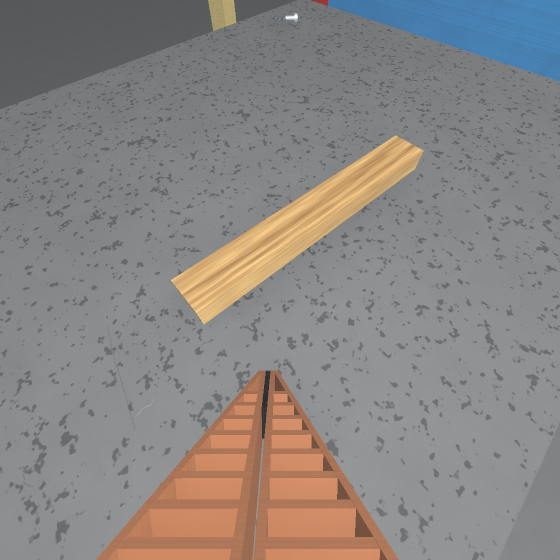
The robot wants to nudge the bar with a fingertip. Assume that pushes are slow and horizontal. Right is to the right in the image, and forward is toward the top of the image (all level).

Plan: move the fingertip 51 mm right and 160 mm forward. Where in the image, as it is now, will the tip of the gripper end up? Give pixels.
(328, 197)

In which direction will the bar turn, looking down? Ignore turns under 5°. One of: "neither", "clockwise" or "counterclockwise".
neither

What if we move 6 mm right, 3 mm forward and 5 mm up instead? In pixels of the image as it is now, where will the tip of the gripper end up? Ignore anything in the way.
(277, 375)

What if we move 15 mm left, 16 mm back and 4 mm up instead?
(241, 411)
